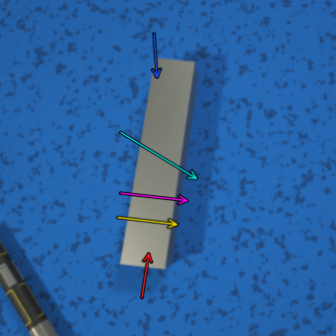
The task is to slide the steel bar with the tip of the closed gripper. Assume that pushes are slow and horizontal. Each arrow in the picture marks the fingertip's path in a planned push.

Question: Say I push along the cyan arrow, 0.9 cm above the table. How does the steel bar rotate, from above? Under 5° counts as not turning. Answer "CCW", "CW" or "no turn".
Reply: CW
